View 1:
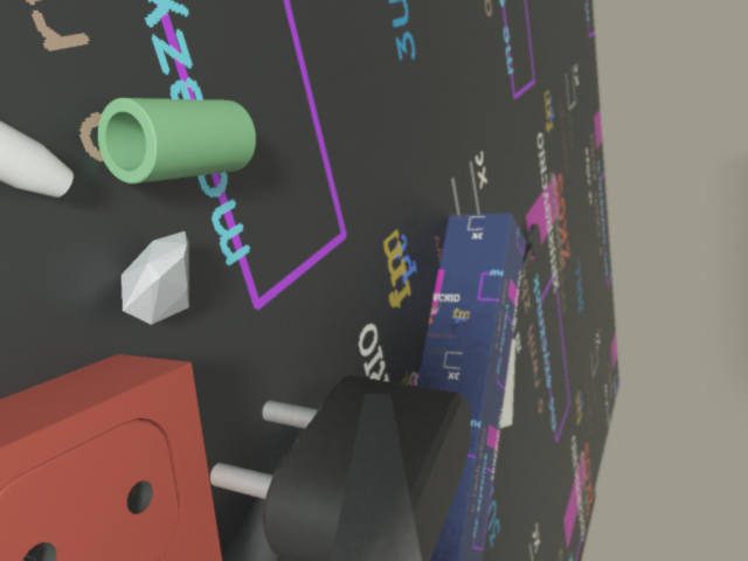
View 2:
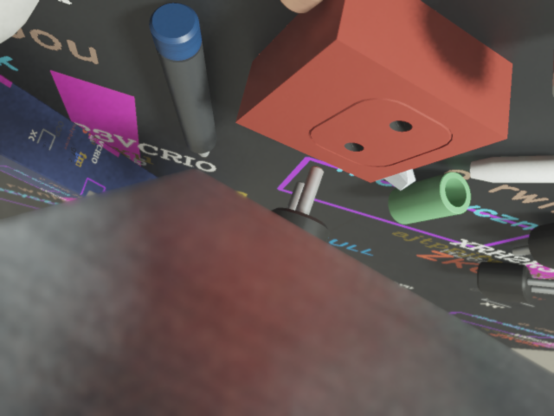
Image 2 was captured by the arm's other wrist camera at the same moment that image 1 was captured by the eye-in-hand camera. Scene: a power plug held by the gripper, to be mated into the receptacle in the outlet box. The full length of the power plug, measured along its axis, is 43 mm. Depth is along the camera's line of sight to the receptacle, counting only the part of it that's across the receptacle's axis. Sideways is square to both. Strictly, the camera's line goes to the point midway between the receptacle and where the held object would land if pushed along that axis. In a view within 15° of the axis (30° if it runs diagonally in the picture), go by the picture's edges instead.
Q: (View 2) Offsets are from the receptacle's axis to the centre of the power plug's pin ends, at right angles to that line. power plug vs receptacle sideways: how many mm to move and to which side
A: 17.0 mm, right
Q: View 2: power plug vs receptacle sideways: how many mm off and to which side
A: 17.0 mm, left
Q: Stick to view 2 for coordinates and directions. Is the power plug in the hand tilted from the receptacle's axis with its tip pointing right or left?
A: Right
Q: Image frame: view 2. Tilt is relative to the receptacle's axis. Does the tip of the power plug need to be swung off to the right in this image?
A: No.
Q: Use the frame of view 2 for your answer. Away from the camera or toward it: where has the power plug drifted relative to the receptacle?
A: Away from it
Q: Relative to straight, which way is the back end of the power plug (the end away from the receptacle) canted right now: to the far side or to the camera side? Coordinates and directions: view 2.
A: Far side
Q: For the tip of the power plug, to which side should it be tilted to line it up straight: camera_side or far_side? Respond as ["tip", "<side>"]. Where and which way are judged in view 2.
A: ["tip", "far_side"]
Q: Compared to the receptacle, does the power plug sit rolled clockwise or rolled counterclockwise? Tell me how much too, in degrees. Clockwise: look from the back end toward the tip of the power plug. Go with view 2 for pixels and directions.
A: 16.3° counterclockwise
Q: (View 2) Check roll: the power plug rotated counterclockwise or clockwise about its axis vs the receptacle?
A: Counterclockwise
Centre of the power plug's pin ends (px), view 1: [242, 439]
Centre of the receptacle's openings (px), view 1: [93, 527]
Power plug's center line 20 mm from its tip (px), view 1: [328, 459]
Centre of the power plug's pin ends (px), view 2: [309, 176]
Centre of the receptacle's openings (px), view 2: [375, 137]
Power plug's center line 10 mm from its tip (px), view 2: [299, 204]
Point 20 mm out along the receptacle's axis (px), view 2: [364, 207]
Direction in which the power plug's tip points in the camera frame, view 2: [0.33, -0.91, 0.26]
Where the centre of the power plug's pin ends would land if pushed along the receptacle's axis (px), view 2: [311, 167]
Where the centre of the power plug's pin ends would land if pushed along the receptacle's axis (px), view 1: [230, 437]
